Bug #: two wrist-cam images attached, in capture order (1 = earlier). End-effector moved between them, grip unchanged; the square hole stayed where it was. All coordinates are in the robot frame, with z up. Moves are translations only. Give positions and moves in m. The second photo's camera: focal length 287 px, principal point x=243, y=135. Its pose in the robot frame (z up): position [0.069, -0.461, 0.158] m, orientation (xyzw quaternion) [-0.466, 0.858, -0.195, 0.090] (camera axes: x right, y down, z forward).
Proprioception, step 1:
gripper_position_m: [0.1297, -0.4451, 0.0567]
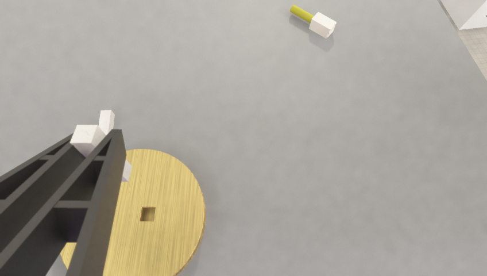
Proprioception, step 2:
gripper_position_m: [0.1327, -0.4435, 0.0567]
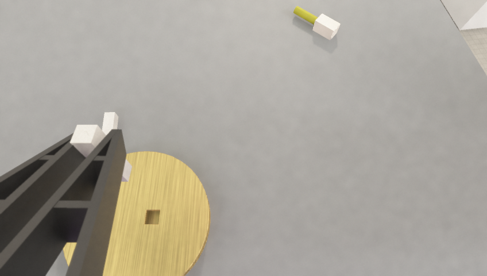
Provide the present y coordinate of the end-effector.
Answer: -0.4435
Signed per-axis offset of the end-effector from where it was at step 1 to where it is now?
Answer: [0.0030, 0.0016, 0.0000]
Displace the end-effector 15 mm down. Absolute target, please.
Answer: [0.1327, -0.4435, 0.0417]
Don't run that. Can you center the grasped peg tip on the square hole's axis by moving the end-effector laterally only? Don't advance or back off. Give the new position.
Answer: [0.1253, -0.4380, 0.0567]
